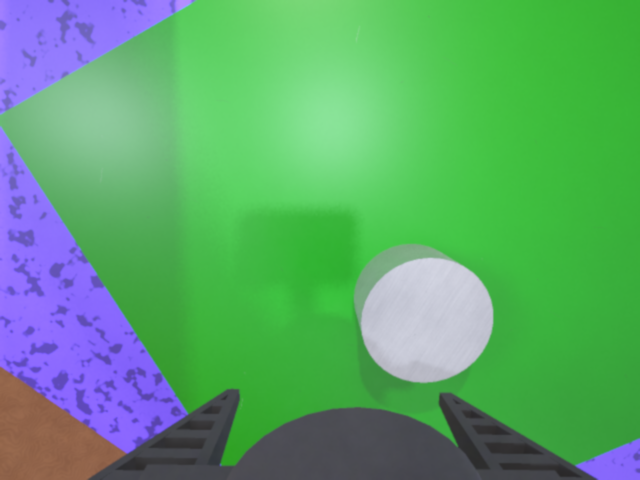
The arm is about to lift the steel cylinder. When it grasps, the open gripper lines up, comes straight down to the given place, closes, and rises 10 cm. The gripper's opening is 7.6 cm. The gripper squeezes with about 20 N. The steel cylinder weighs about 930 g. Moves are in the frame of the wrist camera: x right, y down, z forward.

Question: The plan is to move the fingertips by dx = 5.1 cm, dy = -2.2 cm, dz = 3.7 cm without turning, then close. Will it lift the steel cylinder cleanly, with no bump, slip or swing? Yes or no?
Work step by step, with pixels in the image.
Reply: Open fingertips: [363, 316] and [518, 319]
Their height above the table: 3.8 cm
Way in: clear.
Between the pads: nothing. They close 0.2 cm short of it.
Answer: No
